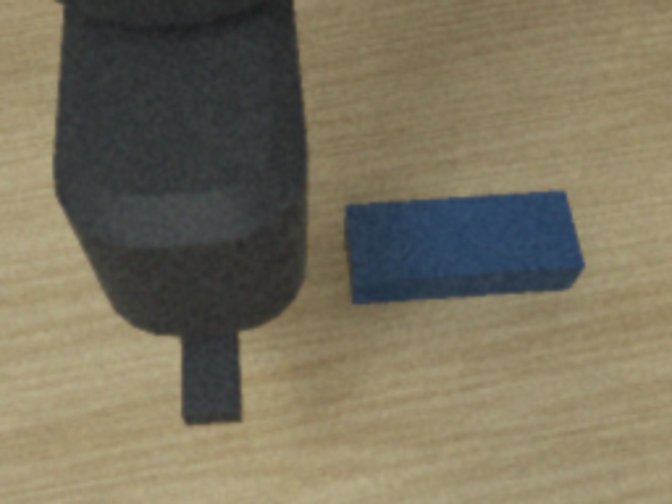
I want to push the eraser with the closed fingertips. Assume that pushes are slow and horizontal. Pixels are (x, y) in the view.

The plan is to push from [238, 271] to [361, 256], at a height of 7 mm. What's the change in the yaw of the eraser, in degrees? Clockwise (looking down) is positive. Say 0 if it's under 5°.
0
